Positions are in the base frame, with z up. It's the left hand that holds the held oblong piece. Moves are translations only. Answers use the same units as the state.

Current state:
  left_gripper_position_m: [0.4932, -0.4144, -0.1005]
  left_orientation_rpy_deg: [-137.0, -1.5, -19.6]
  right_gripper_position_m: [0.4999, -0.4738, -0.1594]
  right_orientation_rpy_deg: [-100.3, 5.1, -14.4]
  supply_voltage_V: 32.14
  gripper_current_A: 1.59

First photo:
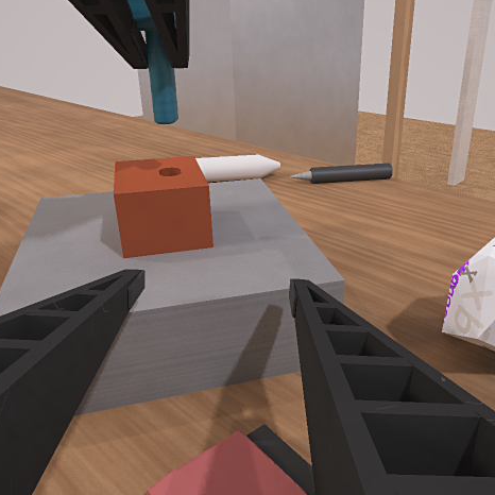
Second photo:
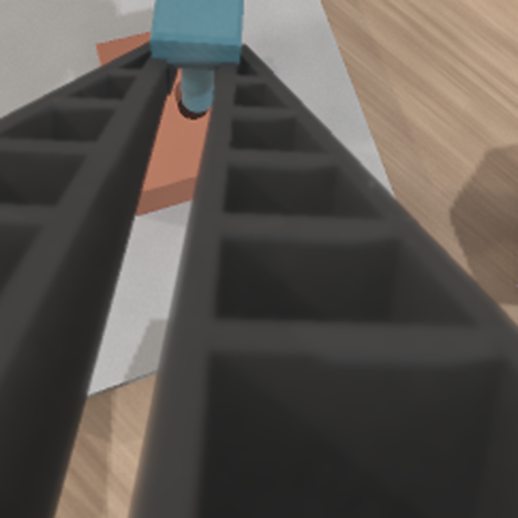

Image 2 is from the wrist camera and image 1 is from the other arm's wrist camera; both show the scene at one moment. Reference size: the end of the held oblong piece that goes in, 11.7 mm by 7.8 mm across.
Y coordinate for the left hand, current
-0.4144 m
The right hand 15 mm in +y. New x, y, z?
[0.4999, -0.4588, -0.1594]
